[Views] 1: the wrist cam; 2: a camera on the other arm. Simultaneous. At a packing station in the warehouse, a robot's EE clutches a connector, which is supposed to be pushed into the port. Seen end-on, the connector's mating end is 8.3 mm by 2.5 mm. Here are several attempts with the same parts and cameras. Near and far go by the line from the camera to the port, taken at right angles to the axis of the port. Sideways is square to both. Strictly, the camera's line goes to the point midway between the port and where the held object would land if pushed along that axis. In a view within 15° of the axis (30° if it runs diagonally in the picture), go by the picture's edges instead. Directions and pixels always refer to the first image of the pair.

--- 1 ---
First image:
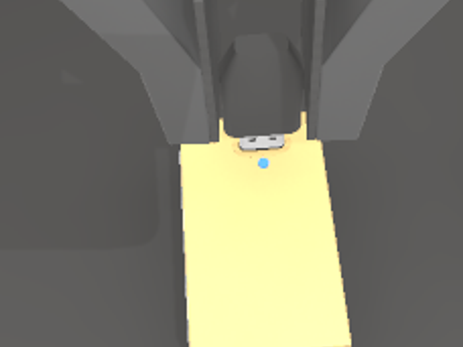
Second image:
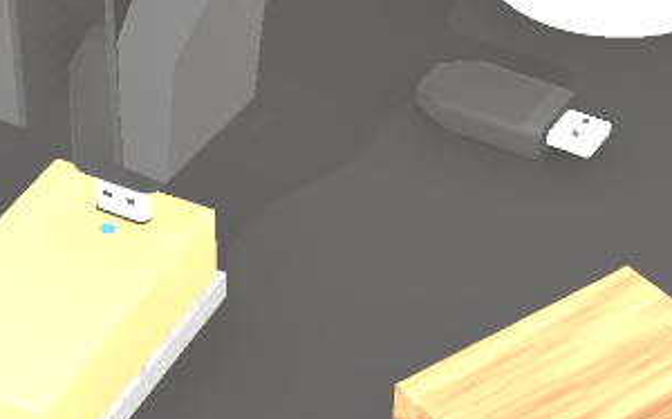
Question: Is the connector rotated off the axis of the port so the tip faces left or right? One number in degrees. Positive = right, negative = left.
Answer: -0.7

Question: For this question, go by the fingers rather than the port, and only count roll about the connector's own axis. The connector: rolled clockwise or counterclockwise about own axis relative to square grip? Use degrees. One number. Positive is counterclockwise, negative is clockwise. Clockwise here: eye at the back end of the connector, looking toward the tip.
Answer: 4.0

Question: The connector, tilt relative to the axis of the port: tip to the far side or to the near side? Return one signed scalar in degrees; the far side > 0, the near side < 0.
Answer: 0.0
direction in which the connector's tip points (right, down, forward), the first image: [0.01, 0.52, 0.85]
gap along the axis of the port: 0.2 mm

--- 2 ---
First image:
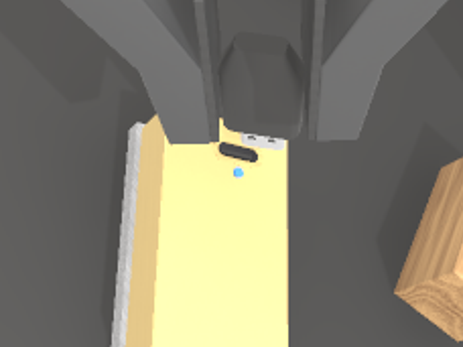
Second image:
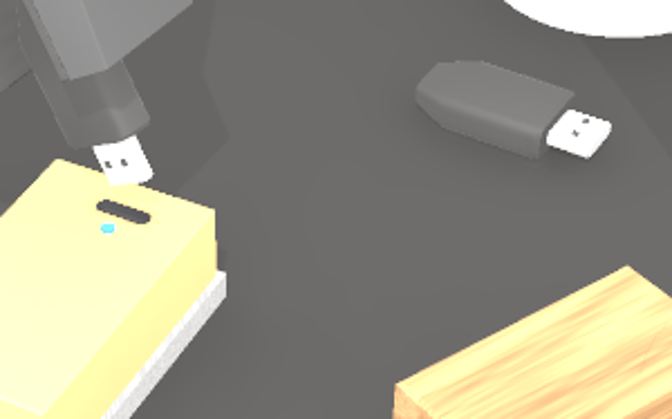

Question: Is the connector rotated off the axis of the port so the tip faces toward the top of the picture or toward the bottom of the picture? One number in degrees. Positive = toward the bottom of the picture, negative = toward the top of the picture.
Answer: 25.6

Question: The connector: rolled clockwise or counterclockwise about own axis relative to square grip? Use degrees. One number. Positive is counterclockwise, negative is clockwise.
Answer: -12.0

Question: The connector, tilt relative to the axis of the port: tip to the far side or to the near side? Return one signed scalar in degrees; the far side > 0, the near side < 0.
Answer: 19.0
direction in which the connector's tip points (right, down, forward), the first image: [0.02, 0.52, 0.86]
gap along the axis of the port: 6.3 mm

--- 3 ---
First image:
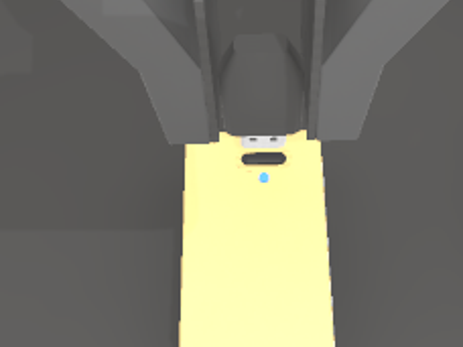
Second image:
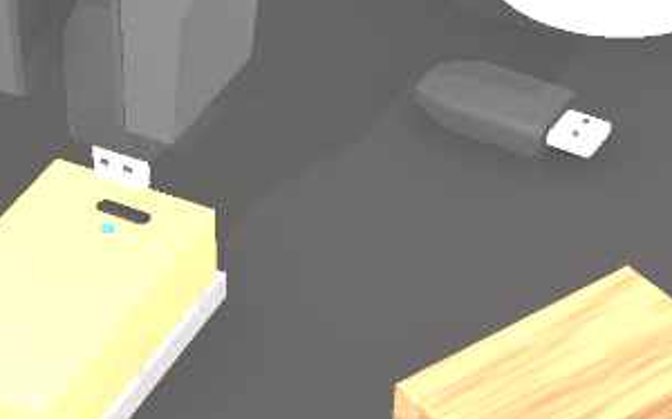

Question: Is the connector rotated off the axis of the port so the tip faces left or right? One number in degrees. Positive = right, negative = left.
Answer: 0.0

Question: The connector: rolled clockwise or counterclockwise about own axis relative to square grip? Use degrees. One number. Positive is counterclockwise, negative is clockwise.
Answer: 0.0

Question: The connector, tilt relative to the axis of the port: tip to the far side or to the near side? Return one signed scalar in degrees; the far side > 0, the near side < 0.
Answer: 0.0
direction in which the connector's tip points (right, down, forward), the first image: [0.02, 0.52, 0.86]
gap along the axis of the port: 5.8 mm
